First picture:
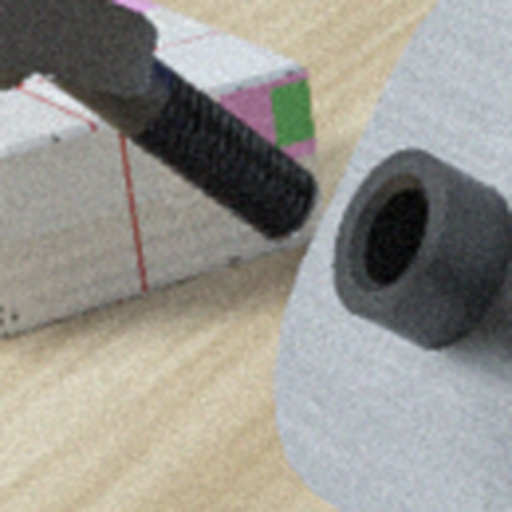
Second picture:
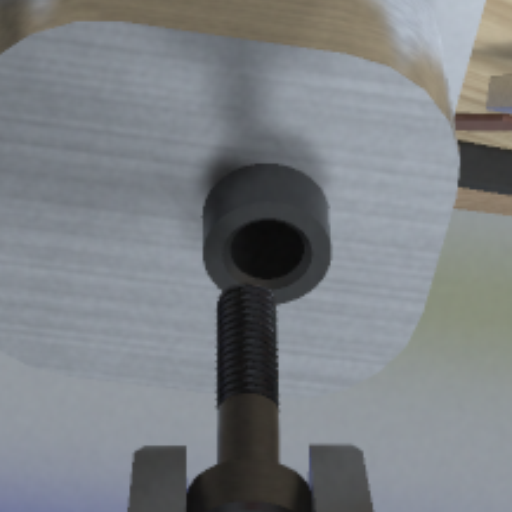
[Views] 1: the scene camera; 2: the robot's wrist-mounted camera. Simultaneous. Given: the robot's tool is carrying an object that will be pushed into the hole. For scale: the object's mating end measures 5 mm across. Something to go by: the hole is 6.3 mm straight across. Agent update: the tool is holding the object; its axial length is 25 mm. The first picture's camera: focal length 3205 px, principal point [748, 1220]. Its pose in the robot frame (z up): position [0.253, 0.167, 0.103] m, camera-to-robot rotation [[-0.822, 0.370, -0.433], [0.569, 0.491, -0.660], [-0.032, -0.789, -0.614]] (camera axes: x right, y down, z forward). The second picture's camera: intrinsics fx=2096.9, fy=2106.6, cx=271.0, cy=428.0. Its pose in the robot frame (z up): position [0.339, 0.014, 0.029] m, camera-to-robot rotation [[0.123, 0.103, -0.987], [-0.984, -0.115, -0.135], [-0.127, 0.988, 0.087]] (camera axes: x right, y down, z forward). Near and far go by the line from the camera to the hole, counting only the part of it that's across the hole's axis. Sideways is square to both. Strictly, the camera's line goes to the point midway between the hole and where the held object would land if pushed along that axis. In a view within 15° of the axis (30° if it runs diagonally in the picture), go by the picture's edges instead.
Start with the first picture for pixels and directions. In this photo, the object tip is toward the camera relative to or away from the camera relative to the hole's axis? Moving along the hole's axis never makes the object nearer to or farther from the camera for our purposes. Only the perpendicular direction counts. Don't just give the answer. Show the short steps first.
The first picture: tip at [291, 208], hole at [388, 232]
The second picture: tip at [246, 301], hole at [267, 254]
Let g be the gap along the axis, d the offset away from the first picture's camera, and s the offset downward in the first picture
s ≈ 1.3 mm
In the first picture it looks 5.8 mm out along the axis: 0.83 g + 0.55 d = 5.8
In the second picture it looks -1.8 mm across the axis (right is positive): 0.99 d + 0.17 s = -1.8
Solving: g = 8.3 mm, d = -2.0 mm
Answer: Toward
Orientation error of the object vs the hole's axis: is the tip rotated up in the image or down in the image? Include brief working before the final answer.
Tip at [291, 208]
10 mm back along its center line: [168, 117]
If it were straight, that would be at [157, 140]
The difference has a component of 25.5 px up in the image
At about 17.63 px/mm, that's 25.5 / 17.63 = 1.4 mm
Its back end leans asin(1.4 / 10) = 8° that way, so its tip points down in the image
Answer: Down
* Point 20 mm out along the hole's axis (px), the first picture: [127, 98]
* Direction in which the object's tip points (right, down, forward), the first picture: [0.62, 0.30, 0.73]
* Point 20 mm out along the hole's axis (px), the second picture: [272, 411]
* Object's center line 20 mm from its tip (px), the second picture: [248, 496]
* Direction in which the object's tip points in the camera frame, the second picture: [-0.02, -0.77, 0.64]
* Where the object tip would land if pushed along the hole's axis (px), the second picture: [245, 239]
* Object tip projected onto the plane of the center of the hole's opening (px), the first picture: [396, 261]
